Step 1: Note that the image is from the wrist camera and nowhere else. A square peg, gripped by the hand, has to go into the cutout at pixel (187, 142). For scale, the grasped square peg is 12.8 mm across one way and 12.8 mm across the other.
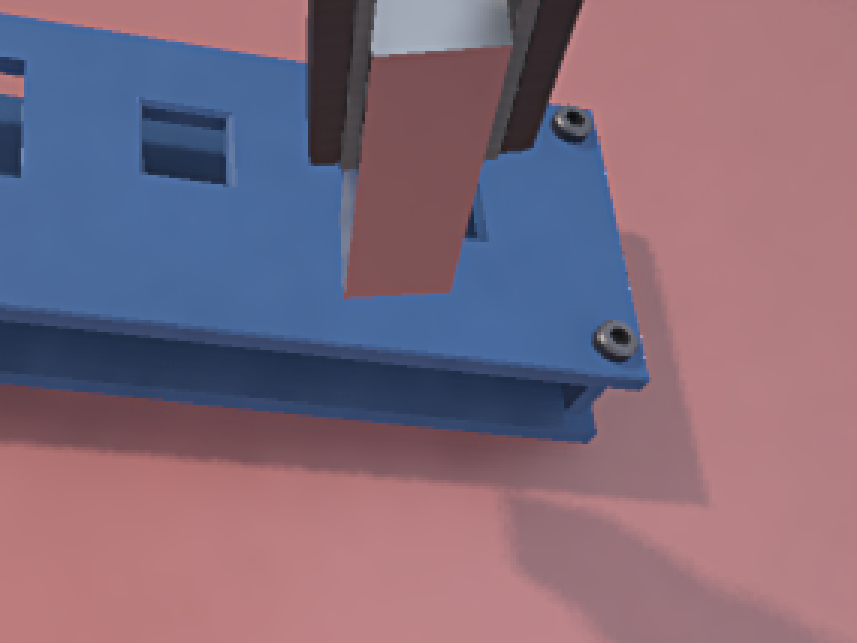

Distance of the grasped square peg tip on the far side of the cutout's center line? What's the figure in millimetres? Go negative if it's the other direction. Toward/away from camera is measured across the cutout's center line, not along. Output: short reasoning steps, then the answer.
Tip at (393, 254), cutout at (187, 142)
Gap along the axis ≈ 15.1 mm
Pushed straight in, it lands at (349, 336)
Its miss has a component of 119.0 px closer to the camera
Scale that way ≈ 5.28 px/mm
Offset = 119.0 / 5.28 = 22.5 mm
=> -22.5

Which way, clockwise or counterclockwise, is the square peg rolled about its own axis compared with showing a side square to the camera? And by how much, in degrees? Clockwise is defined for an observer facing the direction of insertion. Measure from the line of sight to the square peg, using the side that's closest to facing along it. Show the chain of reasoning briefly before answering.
Across its tip, its midline runs from (341, 257) to (446, 250)
Square to the camera, that would run from (342, 249) to (445, 258)
So it's rolled about 11° counterclockwise
=> counterclockwise, 11°

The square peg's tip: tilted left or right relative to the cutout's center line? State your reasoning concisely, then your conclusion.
Tip at (393, 254)
30 mm back along its center line: (434, 15)
If it were straight, that would be at (519, 19)
The difference has a component of 81.0 px left
At about 10.26 px/mm, that's 81.0 / 10.26 = 7.9 mm
Its tail end leans asin(7.9 / 30) = 15° that way, so its tip points right
=> right

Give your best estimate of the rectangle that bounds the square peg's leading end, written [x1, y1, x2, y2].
[339, 210, 449, 298]

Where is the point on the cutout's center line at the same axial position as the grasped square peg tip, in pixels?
(211, 42)
